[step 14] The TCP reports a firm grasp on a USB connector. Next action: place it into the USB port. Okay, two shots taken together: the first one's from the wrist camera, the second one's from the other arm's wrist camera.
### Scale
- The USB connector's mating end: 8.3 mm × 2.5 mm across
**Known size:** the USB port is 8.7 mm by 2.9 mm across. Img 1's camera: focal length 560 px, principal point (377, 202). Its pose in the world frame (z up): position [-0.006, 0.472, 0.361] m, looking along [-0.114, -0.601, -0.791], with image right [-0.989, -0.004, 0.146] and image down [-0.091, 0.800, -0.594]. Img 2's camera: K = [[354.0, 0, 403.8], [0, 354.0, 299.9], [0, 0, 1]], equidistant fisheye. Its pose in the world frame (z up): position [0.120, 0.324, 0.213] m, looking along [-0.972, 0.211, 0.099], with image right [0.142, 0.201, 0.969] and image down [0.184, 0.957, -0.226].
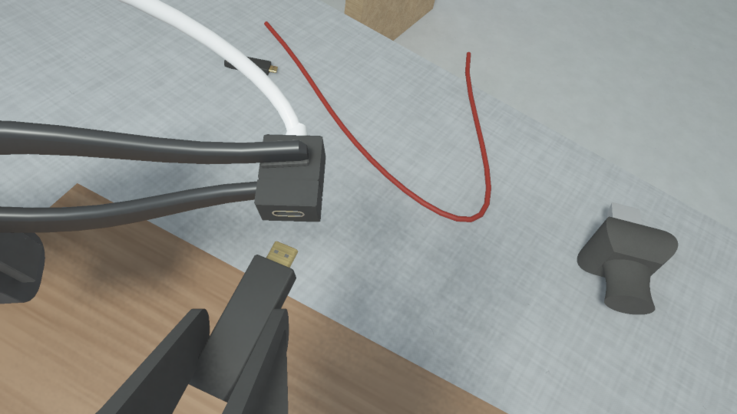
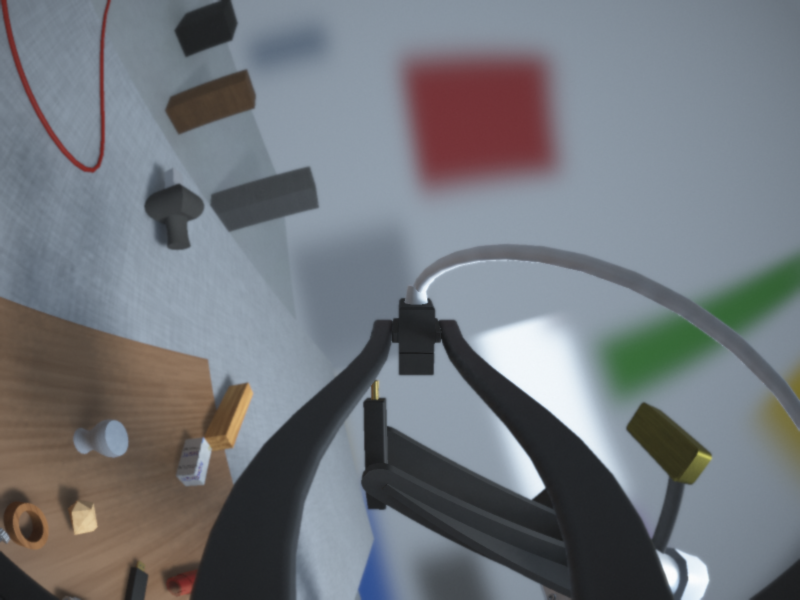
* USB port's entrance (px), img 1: (288, 213)
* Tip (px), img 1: (286, 246)
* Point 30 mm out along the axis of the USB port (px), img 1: (277, 314)
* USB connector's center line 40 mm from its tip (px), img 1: (223, 365)
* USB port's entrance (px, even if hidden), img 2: (415, 366)
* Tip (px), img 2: (375, 380)
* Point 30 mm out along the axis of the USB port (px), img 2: (414, 435)
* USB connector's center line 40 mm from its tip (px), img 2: (377, 483)
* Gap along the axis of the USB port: 4.7 mm
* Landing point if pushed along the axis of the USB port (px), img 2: (374, 368)
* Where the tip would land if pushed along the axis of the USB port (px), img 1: (288, 232)
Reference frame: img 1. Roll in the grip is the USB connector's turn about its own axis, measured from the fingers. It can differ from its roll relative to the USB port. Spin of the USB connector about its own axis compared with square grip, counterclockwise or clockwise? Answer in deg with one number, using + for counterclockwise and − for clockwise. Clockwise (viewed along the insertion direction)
-0.2
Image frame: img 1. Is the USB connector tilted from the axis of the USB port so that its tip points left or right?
Right
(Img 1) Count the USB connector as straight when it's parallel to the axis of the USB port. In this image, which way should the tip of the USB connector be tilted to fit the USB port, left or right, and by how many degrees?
Left, 20.9 degrees
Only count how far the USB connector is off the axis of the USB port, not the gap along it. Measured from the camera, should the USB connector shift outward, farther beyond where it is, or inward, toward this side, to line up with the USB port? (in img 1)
Inward
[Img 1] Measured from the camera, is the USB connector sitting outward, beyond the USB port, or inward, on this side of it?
Outward
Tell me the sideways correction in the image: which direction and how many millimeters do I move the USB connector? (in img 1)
Left, 0.7 mm
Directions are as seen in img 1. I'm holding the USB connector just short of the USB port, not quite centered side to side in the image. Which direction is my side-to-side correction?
Leftward.
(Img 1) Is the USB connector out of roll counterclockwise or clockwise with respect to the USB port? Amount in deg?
0.0 degrees
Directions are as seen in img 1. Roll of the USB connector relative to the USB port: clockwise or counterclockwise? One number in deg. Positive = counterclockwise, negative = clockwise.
0.0
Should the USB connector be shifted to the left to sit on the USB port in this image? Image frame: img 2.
No
